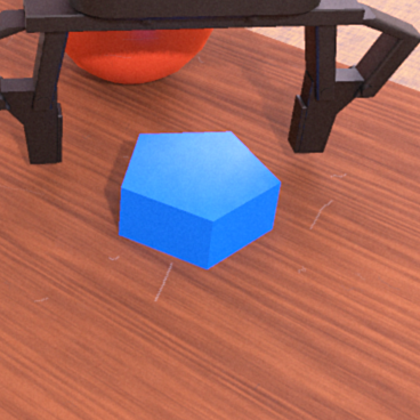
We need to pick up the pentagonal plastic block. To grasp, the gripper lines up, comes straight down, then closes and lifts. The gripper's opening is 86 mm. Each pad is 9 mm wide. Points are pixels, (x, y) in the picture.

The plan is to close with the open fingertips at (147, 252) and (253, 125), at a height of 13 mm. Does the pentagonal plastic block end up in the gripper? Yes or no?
Yes
